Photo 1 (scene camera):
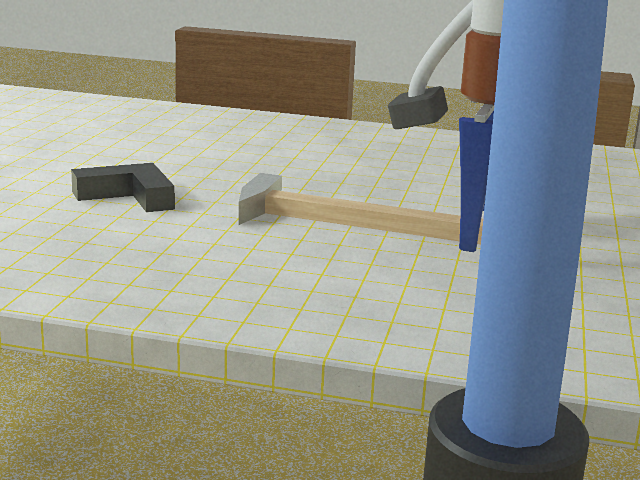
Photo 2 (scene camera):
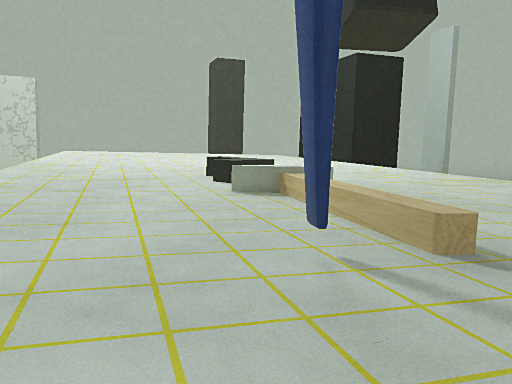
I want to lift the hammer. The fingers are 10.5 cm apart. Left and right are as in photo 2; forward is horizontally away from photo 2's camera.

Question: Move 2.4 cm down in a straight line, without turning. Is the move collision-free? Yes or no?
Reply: No
